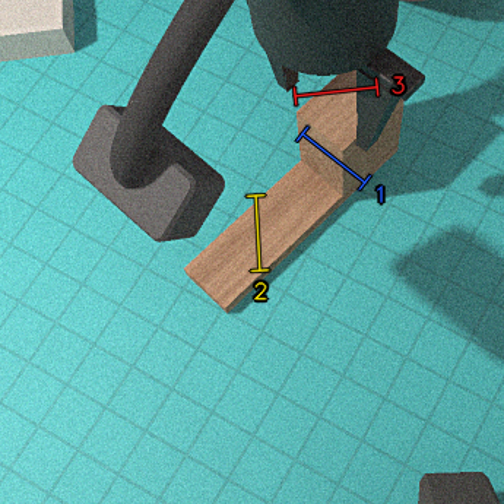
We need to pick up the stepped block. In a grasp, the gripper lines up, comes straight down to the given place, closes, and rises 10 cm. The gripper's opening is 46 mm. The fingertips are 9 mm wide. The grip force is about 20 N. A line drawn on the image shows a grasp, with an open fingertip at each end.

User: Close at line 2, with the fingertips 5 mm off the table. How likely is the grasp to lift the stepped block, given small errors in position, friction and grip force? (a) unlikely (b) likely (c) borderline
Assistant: a
